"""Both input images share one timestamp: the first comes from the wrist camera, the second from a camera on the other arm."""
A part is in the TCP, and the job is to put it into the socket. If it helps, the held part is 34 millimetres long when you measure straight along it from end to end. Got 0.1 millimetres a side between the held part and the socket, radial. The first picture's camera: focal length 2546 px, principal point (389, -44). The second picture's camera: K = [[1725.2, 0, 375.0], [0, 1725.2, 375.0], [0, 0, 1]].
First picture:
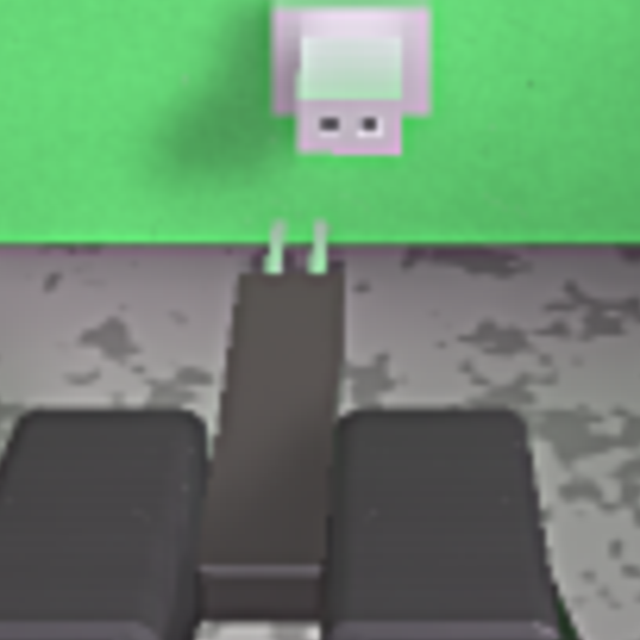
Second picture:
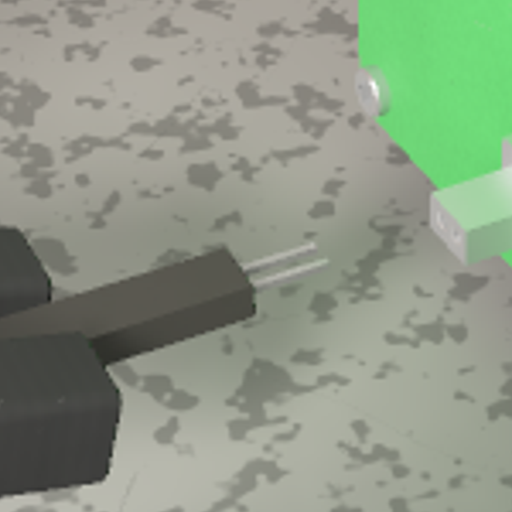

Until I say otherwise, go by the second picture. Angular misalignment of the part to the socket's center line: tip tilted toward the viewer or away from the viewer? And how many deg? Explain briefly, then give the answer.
If it were straight, the part would be seen about 71° from end-on
It's seen about 72° from end-on
Its rear end leans 72 - 71 = 1° away from the viewer, so its tip points toward the viewer
So: 1° toward
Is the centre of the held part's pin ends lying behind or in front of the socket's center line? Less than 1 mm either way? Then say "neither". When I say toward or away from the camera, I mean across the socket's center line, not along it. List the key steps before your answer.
The second picture: tip at (321, 255), socket at (448, 229)
The first picture: tip at (300, 227), socket at (349, 126)
Let g be the gap along the axis, d the offset away from the second picture's camera, and s the offset downward in the second picture
s ≈ -1.4 mm
In the second picture it looks 11.6 mm out along the axis: 0.92 g + 0.39 d = 11.6
In the first picture it looks -2.7 mm across the axis (right is positive): -0.72 d + 0.7 s = -2.7
Solving: g = 11.6 mm, d = 2.4 mm
So: Behind
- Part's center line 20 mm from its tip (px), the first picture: (279, 422)
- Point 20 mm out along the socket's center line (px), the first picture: (342, 296)
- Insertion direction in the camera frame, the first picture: [0.00, -0.42, 0.91]
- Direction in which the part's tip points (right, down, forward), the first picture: [0.02, -0.42, 0.91]
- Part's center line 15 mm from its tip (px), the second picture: (166, 305)
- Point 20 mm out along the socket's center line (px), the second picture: (248, 297)
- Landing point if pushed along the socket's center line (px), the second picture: (433, 217)
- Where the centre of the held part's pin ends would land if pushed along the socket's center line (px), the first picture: (306, 133)
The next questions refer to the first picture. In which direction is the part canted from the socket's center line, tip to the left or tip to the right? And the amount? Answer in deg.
1° right
